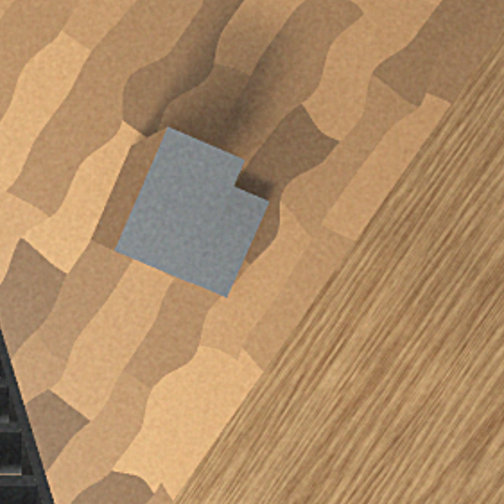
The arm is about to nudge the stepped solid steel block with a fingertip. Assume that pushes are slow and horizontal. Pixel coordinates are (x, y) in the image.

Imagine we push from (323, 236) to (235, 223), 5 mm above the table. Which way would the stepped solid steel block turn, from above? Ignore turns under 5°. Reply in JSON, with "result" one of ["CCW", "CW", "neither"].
{"result": "neither"}

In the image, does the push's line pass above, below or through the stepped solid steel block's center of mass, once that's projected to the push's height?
Through it

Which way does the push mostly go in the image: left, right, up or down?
left
